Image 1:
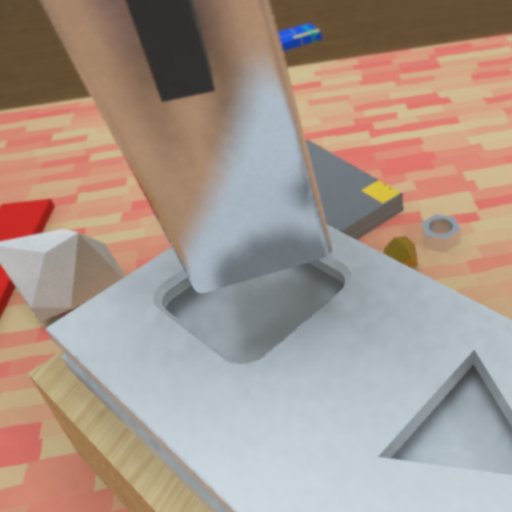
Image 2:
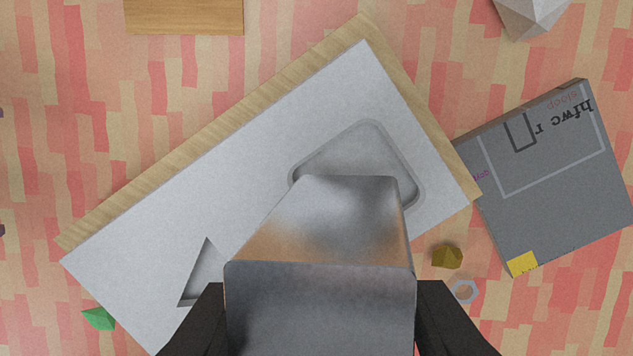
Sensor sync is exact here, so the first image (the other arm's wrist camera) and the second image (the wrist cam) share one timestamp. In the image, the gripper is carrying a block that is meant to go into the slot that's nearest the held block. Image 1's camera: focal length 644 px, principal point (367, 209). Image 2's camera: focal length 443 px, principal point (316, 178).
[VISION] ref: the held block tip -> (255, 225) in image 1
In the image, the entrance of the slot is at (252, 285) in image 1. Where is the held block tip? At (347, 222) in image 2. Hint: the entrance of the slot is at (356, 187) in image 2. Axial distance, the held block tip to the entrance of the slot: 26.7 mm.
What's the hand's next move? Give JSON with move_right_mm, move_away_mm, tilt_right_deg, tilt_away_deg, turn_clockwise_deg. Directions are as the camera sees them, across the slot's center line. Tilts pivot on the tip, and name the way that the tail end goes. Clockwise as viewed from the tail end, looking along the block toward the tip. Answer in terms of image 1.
{"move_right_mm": -4.6, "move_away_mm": 6.3, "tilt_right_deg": 5, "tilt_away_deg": 8, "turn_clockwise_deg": -34}

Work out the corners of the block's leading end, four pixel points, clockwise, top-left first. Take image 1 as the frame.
(184, 198), (306, 164), (335, 255), (195, 296)

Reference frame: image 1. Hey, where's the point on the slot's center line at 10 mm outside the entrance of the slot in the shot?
(246, 260)

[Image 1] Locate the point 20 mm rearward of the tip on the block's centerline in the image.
(235, 171)

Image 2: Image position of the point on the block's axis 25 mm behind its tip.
(341, 246)

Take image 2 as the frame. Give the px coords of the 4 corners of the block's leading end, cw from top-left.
(297, 174), (398, 175), (395, 270), (299, 266)

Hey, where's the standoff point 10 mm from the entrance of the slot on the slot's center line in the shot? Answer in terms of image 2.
(359, 195)

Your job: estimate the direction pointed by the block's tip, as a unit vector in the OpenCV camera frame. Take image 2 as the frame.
[0.14, -0.20, 0.97]

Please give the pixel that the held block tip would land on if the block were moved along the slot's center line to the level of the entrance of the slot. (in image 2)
(342, 198)

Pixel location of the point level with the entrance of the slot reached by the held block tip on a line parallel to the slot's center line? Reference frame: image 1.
(271, 295)
